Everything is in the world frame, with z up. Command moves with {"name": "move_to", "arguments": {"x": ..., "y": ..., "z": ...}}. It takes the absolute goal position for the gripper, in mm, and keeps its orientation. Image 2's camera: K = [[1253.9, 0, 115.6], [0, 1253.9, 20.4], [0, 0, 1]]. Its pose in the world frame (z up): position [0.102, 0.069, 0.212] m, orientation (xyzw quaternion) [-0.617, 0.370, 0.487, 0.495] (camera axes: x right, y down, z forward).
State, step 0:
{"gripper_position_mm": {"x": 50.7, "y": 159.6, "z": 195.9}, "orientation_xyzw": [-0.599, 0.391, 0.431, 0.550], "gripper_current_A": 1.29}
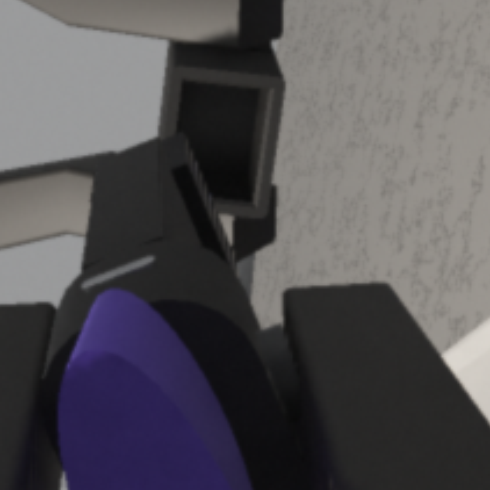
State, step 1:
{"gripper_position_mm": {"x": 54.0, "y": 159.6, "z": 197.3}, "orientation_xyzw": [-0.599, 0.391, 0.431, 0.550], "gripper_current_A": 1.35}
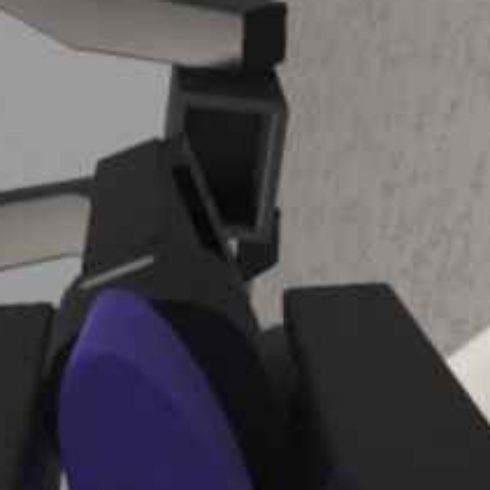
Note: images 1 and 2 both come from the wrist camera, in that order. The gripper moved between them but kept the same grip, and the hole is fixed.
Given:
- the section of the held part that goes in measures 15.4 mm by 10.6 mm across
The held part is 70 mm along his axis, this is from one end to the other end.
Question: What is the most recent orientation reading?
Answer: [-0.599, 0.391, 0.431, 0.550]
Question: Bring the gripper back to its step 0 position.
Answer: {"name": "move_to", "arguments": {"x": 50.7, "y": 159.6, "z": 195.9}}
